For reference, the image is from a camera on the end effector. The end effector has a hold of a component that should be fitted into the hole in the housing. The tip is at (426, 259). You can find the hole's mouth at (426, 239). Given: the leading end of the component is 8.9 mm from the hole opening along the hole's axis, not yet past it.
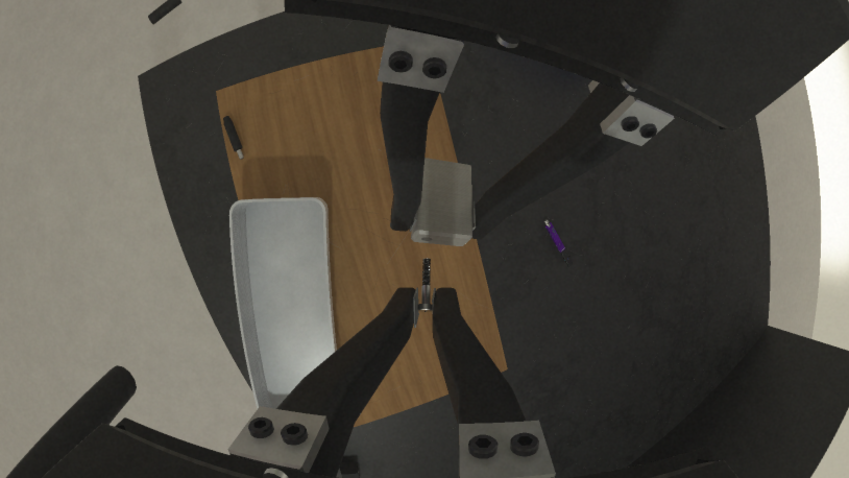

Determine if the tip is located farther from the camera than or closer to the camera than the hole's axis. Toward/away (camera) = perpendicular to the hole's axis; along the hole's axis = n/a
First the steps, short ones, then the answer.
Tip at (426, 259), hole at (426, 239)
Gap along the axis ≈ 8.9 mm
Pushed straight in, it lands at (427, 241)
Its miss has a component of 2.3 px farther from the camera
Scale that way ≈ 0.68 px/mm
Offset = 2.3 / 0.68 = 3.4 mm
Answer: farther
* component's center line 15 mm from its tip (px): (426, 289)
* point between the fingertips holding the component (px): (426, 301)
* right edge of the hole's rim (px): (432, 239)
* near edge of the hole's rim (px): (426, 237)
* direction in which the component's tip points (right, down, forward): [-0.01, -0.93, 0.36]
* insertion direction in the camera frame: [-0.01, -0.94, 0.35]
